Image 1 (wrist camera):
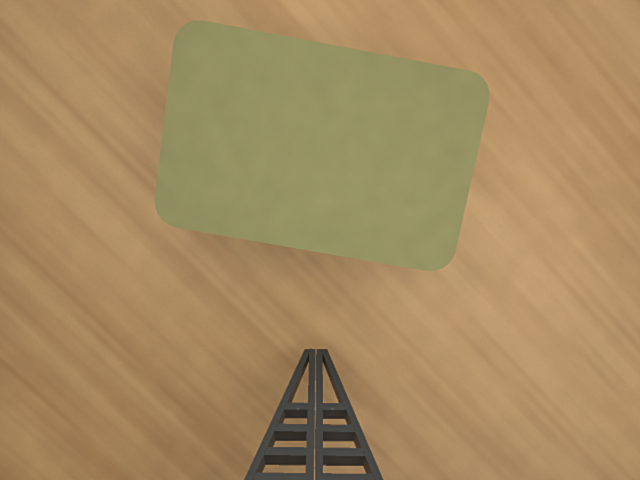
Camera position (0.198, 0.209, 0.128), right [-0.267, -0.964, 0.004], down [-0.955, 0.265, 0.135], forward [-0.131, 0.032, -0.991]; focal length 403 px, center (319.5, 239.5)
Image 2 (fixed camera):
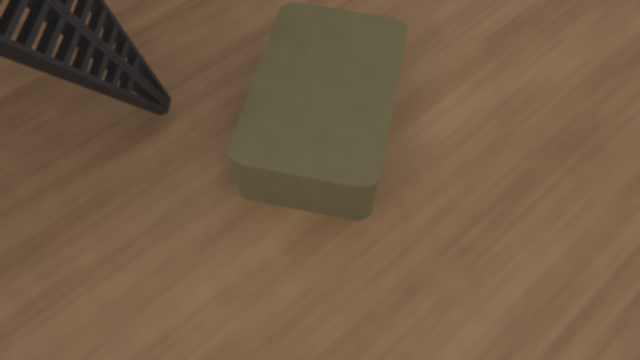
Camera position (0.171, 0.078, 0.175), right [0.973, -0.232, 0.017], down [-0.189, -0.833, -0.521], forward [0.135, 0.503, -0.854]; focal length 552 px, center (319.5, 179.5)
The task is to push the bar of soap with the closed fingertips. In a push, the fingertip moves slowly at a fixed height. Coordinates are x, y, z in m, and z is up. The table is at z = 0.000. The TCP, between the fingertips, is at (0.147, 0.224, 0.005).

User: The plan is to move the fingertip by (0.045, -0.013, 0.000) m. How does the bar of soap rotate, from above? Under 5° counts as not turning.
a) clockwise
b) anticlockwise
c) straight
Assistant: c
